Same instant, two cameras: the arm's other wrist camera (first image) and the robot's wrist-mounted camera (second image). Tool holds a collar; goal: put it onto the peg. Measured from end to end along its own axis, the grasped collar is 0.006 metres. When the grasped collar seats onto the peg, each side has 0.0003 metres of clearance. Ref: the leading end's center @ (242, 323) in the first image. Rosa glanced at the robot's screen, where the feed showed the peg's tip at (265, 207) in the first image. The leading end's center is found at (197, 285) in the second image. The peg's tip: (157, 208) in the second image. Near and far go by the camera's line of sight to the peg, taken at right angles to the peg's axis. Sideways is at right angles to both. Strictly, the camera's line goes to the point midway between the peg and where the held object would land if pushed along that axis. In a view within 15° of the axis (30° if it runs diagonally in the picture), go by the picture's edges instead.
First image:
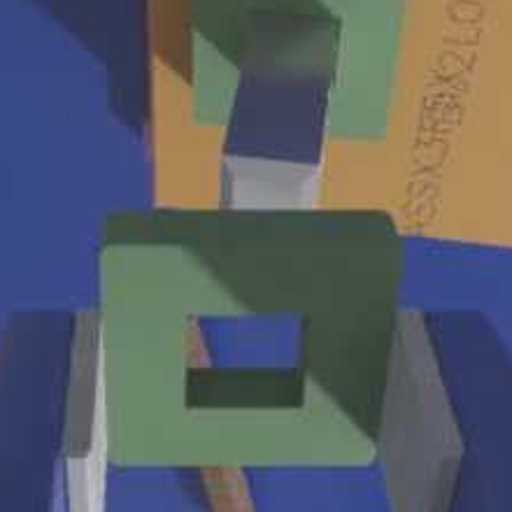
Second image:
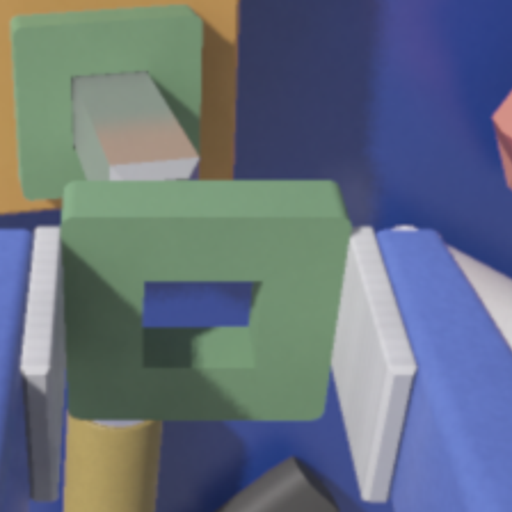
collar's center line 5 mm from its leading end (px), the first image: (245, 355)
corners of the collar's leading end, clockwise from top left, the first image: (102, 208), (394, 208), (364, 423), (110, 423)
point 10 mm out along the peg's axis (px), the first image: (254, 269)
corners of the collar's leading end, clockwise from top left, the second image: (63, 179), (341, 179), (313, 378), (70, 378)
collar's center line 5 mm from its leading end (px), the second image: (200, 318)
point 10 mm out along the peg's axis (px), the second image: (177, 249)
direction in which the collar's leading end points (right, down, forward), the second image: [0.00, -0.55, 0.83]
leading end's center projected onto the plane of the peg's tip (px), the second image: (159, 208)
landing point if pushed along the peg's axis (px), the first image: (263, 207)
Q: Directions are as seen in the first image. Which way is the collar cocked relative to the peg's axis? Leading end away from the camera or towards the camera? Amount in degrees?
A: away, 10 degrees
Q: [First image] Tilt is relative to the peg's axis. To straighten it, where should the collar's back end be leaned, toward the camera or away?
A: It should be leaned away from the camera.
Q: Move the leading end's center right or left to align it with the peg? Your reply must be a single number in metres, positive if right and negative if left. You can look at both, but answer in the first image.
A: 0.000
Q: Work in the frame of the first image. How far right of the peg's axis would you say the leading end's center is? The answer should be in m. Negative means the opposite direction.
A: 0.000
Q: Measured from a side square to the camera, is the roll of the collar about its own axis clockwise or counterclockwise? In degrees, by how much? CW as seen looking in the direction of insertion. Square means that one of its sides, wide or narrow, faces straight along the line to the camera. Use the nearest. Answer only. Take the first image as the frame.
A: clockwise, 7 degrees
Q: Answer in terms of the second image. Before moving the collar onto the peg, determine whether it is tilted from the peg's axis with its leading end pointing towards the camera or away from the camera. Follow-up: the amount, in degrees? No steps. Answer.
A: towards, 4 degrees
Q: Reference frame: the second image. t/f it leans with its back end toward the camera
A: false
